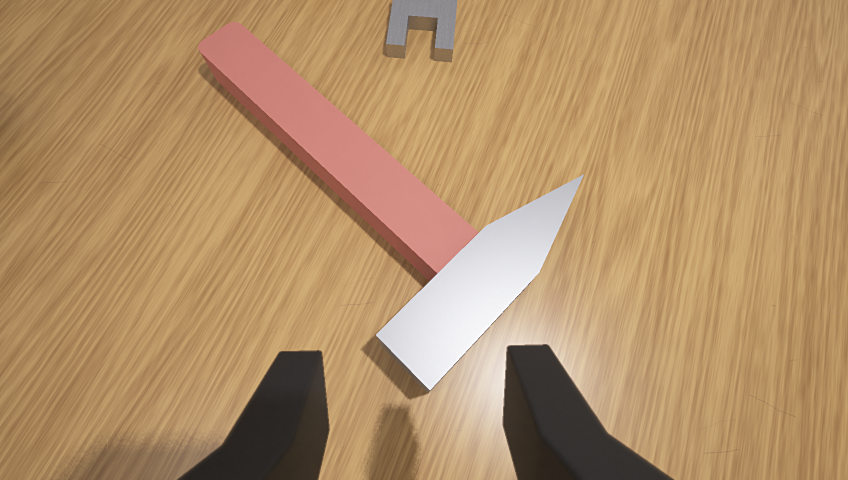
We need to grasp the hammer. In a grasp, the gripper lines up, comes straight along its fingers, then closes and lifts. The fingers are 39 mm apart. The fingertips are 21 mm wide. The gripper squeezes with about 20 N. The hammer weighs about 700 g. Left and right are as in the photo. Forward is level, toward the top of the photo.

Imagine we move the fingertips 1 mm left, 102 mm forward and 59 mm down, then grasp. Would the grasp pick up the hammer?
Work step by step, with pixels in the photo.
Open fingertips: (367, 142) and (460, 141)
Their height above the table: 48 mm
Way in: clear.
Between the pads: nothing. They close 24 mm short of it.
Answer: No.
